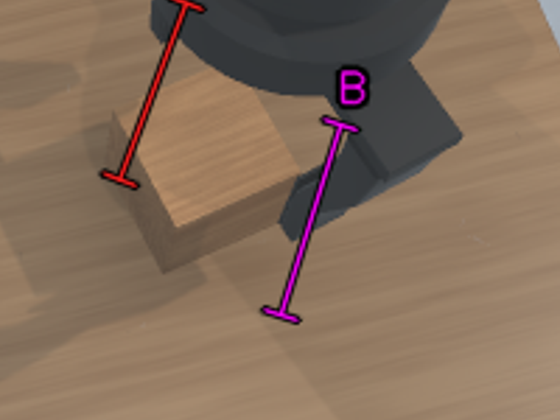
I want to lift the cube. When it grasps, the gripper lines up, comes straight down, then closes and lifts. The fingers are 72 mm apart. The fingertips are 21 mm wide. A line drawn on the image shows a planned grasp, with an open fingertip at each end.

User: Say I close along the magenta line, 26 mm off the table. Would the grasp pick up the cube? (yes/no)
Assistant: no
